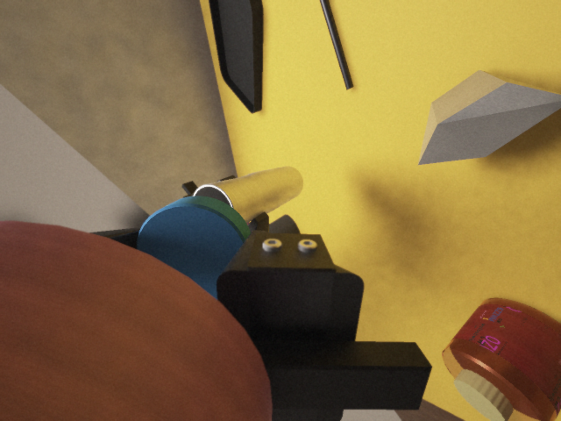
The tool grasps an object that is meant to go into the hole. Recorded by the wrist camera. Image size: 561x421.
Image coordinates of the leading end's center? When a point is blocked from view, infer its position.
(218, 224)

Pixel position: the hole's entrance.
(211, 211)

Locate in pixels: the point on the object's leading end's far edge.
(200, 233)

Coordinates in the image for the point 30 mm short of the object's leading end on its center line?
(199, 249)

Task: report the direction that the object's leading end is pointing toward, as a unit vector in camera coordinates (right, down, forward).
[-0.01, -0.28, 0.96]

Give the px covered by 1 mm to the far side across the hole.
1.1

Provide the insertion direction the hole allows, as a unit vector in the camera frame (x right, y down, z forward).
[0.41, -0.25, 0.88]

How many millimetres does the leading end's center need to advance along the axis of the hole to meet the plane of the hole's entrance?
13 mm

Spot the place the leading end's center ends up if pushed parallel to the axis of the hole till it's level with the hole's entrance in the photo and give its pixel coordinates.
(232, 218)

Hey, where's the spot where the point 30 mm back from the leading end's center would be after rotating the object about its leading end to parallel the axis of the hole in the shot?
(173, 245)

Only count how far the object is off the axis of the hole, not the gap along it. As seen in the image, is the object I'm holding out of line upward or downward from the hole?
downward

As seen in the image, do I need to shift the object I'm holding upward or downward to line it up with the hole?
upward

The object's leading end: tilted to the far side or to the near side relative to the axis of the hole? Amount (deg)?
Far side, 22°

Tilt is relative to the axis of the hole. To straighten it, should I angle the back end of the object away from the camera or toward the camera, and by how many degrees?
Away from the camera, 22 degrees

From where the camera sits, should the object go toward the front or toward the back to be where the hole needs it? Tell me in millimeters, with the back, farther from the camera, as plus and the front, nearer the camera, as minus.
+14 mm

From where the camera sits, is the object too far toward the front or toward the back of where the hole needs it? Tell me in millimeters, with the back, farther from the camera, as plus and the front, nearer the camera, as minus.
-14 mm

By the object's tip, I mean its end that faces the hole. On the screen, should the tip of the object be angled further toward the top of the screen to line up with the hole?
No

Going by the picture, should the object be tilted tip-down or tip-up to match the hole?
tip-down
